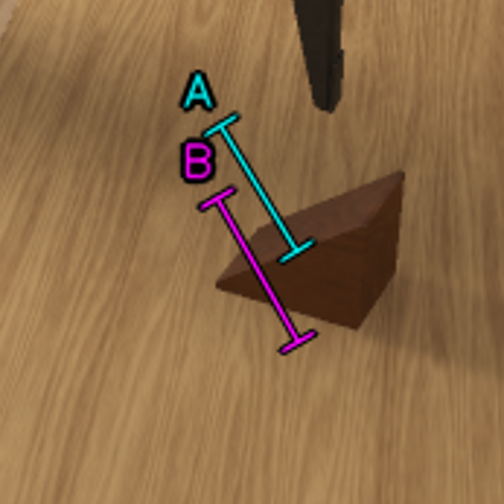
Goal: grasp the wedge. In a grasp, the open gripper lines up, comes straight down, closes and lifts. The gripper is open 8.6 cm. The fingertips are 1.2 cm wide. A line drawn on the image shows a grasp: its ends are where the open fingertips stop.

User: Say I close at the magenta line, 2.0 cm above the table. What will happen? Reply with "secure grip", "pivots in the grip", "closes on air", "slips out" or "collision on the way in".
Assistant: closes on air
